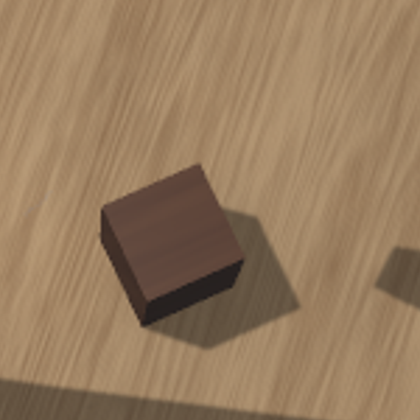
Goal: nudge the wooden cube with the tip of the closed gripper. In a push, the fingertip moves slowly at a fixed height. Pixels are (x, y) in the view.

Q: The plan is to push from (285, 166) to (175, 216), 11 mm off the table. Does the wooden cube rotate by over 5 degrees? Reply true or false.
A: true
